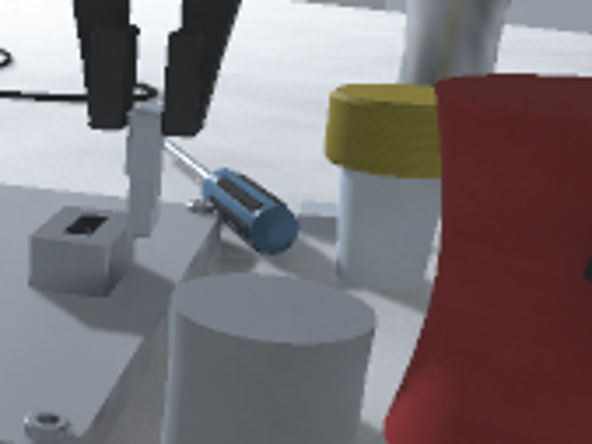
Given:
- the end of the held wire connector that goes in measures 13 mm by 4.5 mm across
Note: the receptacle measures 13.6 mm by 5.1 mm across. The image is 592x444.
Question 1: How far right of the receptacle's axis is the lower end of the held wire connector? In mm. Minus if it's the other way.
10.3
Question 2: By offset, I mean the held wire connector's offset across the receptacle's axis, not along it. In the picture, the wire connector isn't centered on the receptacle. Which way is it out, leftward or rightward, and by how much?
Rightward, 10.3 mm
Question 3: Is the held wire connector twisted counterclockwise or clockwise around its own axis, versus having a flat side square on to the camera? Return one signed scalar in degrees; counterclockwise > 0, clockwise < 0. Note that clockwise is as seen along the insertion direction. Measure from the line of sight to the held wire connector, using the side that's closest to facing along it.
-5
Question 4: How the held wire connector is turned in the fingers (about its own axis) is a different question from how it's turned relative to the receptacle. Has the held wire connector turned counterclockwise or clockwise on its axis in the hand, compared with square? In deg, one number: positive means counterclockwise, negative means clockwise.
6
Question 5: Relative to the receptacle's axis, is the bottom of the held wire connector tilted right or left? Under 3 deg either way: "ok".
ok
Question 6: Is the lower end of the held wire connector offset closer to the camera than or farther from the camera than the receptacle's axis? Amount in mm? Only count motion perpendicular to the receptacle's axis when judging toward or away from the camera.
Hard to tell from this view: probably between 6.0 mm closer and 4.0 mm farther. I'd look again from closer, or from another side.
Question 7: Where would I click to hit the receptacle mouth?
[85, 224]
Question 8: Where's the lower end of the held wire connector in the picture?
[142, 228]
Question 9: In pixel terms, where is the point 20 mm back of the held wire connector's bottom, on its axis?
[150, 119]
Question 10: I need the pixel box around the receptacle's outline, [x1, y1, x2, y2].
[62, 214, 108, 236]
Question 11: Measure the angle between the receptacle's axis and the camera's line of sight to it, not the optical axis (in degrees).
74 deg
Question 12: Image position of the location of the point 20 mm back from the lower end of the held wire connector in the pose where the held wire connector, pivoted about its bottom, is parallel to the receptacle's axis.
[149, 119]
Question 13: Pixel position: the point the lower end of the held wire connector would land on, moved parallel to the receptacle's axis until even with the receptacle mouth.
[142, 231]
